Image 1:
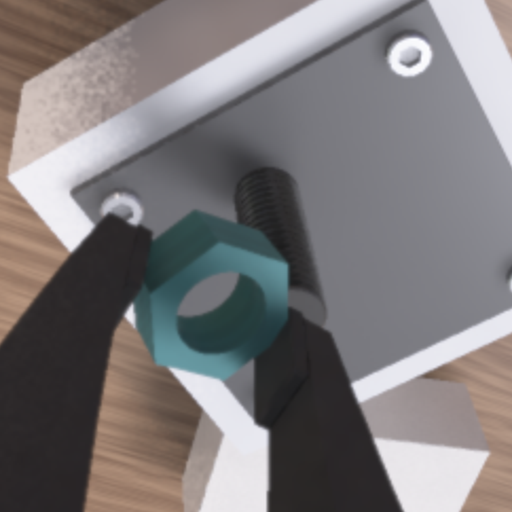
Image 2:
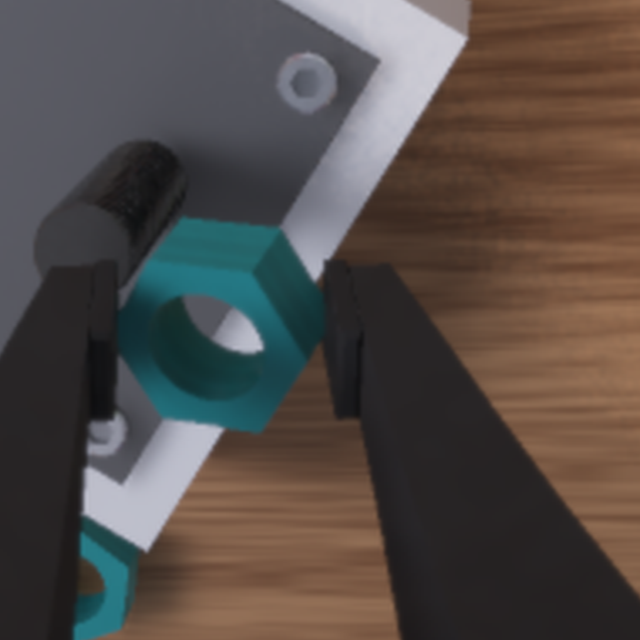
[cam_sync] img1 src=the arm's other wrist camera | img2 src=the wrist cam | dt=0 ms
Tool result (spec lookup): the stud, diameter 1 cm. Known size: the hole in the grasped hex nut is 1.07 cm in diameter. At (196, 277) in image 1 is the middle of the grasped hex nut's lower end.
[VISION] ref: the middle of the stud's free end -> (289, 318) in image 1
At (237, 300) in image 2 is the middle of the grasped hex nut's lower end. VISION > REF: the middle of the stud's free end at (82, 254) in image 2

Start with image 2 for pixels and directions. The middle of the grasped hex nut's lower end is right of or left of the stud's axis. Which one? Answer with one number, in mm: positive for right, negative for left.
15
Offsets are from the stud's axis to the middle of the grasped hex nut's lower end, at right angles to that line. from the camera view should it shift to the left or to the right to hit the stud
to the left
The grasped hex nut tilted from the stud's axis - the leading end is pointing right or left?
Right
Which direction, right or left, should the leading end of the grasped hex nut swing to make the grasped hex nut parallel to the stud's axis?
Left
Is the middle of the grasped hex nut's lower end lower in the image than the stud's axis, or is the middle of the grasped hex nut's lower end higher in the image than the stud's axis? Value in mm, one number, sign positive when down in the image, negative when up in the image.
3
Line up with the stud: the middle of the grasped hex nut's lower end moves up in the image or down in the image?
Up
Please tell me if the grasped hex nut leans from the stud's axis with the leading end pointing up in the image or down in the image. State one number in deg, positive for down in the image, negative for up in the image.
-13
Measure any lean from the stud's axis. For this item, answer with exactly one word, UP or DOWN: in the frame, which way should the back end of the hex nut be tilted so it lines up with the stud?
UP
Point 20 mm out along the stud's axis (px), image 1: (310, 431)
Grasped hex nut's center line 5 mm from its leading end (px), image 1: (211, 298)
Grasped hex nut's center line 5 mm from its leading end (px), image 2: (219, 328)
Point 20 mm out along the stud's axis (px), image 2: (27, 320)
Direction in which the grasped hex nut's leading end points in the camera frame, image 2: [0.35, -0.47, 0.81]
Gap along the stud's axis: 4 mm
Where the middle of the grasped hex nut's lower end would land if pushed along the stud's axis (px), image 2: (243, 289)
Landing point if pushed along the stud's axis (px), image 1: (195, 259)
